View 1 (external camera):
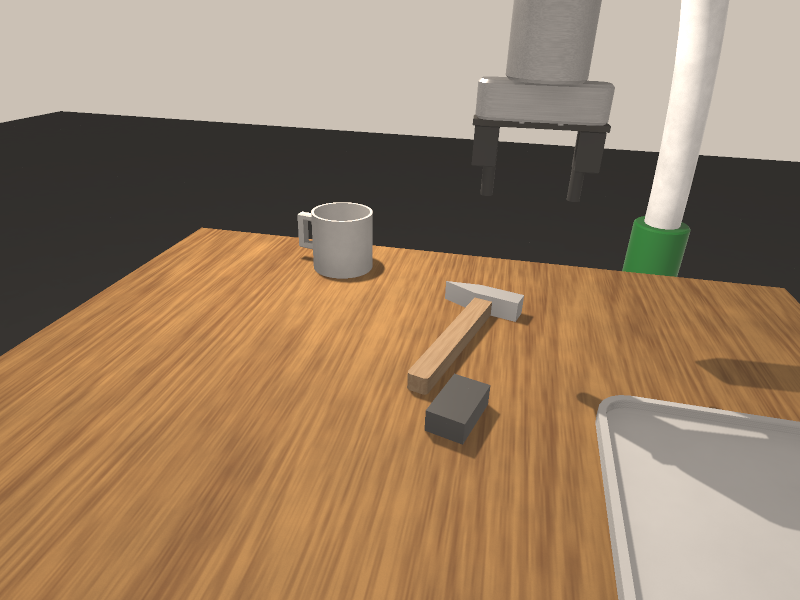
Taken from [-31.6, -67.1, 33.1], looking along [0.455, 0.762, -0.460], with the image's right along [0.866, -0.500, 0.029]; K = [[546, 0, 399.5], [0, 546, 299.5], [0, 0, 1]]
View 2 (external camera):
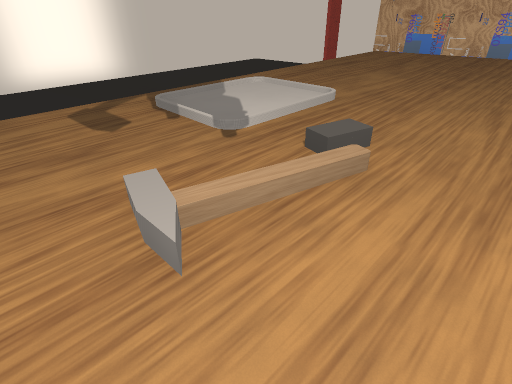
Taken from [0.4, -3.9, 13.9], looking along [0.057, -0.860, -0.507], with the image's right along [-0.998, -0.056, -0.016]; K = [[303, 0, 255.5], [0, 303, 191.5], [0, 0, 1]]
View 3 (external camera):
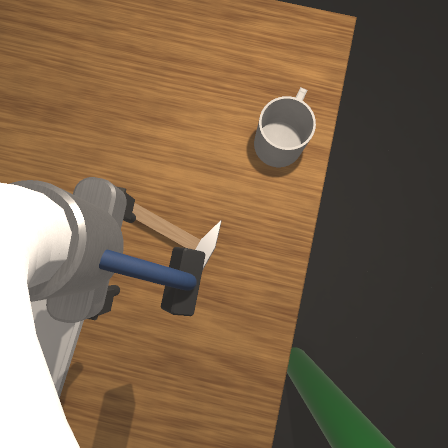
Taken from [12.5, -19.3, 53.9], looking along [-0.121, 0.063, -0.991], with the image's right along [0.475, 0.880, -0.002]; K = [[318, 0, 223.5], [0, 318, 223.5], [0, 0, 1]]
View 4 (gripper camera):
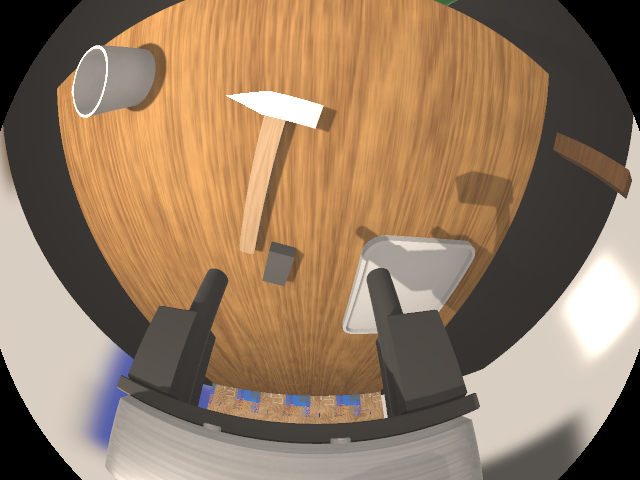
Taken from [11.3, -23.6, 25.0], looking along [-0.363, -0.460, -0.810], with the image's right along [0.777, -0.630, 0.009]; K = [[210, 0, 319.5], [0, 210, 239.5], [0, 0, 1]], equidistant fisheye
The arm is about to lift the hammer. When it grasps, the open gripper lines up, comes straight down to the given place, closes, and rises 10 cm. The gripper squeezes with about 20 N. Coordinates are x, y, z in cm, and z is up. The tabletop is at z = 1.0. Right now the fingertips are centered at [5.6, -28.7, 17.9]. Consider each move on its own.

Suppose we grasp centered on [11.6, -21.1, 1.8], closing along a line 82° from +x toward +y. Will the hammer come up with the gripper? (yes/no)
no

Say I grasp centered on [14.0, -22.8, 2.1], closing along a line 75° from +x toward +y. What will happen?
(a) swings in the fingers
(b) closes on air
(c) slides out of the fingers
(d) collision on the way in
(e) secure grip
b
